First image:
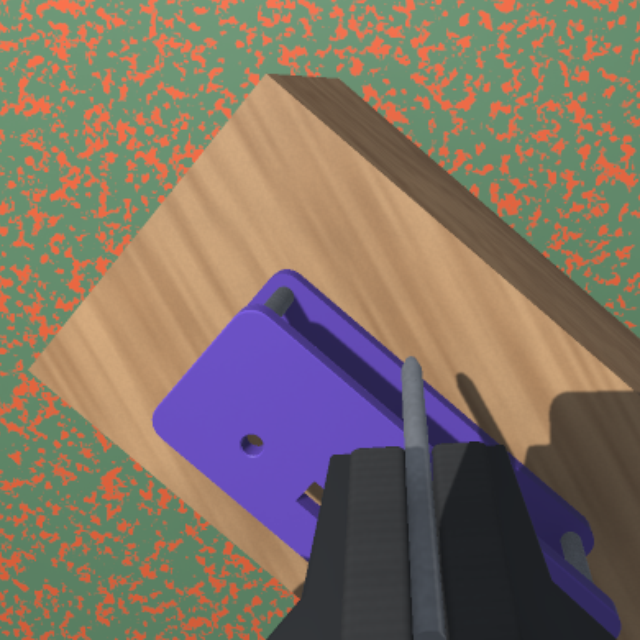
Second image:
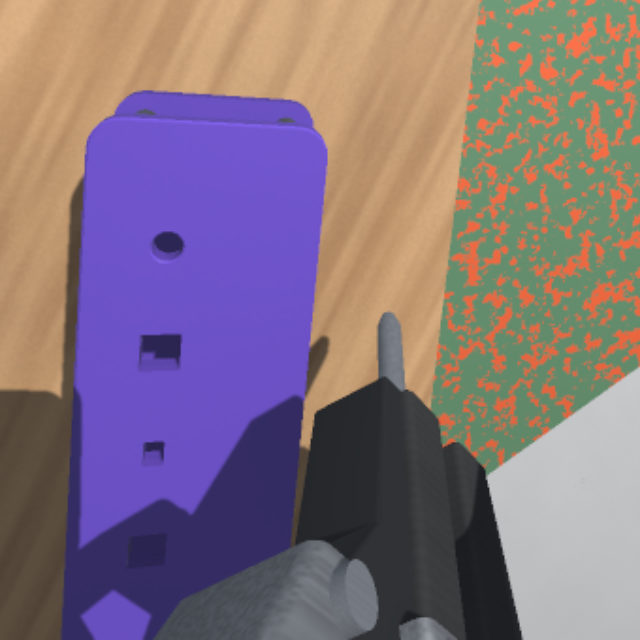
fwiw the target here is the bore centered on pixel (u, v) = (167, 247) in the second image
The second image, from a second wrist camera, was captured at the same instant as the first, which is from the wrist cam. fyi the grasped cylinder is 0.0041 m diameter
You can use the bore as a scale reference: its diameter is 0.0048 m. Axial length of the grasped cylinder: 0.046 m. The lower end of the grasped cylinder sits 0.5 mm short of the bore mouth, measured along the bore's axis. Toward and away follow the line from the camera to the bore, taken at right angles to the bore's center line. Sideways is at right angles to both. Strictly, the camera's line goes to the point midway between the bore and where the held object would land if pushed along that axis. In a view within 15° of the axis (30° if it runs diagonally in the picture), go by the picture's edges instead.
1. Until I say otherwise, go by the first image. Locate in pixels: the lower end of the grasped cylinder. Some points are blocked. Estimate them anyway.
(410, 360)
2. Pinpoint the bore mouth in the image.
(251, 446)
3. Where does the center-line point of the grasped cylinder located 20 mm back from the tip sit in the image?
(416, 450)
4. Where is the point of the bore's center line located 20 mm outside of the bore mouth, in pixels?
(210, 520)
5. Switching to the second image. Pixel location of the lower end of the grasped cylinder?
(388, 316)
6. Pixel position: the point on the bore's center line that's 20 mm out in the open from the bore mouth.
(149, 310)
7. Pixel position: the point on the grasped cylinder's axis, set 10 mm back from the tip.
(390, 363)
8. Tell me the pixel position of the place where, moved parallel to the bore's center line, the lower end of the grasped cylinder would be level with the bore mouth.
(387, 315)
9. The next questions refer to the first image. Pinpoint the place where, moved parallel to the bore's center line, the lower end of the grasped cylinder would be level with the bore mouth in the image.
(411, 359)
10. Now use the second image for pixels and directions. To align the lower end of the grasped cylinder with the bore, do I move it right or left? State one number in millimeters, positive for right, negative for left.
-34.2
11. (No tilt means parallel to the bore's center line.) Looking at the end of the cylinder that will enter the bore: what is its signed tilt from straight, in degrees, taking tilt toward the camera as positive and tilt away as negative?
15°
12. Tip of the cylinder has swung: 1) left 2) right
2
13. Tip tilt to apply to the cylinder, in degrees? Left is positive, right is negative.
+12°
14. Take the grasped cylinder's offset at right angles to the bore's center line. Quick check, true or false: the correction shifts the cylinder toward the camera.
True
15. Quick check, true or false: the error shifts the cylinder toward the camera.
False
